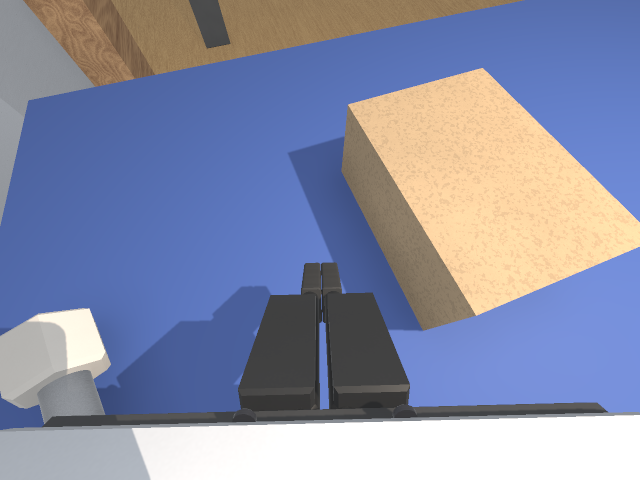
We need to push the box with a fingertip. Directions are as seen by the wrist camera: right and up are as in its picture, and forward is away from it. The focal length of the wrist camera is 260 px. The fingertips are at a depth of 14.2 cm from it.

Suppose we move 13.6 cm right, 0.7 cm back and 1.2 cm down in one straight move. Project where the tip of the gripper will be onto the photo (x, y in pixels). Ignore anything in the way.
(582, 301)

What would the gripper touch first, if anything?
The box

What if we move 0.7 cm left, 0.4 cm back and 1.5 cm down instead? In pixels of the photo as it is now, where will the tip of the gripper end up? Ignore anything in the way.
(308, 306)

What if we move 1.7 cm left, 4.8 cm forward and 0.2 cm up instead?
(298, 264)

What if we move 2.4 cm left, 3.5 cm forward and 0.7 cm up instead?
(285, 259)

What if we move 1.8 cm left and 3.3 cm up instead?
(288, 217)

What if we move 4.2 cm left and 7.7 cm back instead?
(153, 321)

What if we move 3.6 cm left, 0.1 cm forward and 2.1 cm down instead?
(256, 315)

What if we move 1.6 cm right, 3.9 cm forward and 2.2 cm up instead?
(344, 237)

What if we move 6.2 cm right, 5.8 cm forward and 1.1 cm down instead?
(401, 280)
